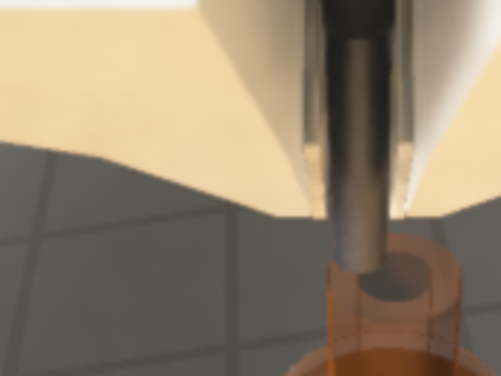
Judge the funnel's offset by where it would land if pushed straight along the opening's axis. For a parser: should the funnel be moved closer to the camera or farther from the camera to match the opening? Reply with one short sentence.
It should be moved farther from the camera.
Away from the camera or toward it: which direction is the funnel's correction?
Away from the camera.
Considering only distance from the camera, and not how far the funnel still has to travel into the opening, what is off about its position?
It is too close to the camera
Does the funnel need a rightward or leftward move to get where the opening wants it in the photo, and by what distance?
Rightward, 3.7 mm
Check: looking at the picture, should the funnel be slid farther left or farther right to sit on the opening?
Farther right
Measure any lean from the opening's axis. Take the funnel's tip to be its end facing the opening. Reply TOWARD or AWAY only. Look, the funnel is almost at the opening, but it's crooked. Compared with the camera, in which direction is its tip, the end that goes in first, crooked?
TOWARD
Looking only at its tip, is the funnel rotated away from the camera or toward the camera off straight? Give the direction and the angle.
Toward the camera, 7.7°
